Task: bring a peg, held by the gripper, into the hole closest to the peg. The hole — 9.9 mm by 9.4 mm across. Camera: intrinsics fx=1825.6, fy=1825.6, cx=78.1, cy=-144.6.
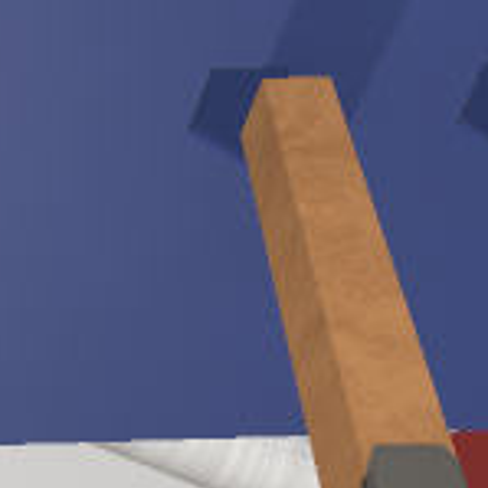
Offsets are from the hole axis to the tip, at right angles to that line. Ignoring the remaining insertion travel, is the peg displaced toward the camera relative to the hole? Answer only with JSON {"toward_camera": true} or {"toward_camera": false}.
{"toward_camera": false}
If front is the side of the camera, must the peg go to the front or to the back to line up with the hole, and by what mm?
To the front, 1.2 mm.
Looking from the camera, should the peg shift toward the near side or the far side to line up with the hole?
Near side
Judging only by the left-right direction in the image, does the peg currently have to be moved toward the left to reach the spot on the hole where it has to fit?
Yes
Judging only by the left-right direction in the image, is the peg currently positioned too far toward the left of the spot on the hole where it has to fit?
No
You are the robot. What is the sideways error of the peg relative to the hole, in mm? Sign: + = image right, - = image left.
+3.9 mm
